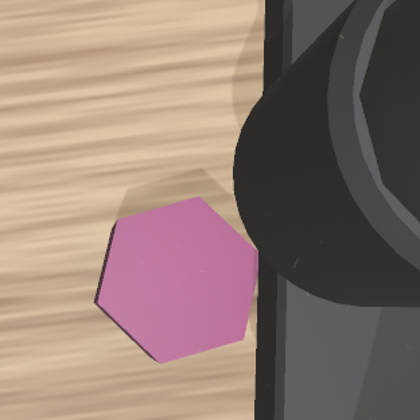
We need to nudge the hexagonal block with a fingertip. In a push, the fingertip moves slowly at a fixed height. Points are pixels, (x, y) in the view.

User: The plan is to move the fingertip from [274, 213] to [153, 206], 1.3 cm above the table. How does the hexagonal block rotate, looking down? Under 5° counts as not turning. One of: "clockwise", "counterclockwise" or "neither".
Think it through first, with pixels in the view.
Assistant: In the view, it goes mostly left.
The center of mass is at [173, 280].
The push's line passes above the center of mass.
Pushing left, above the center of mass, turns it counterclockwise.
Answer: counterclockwise
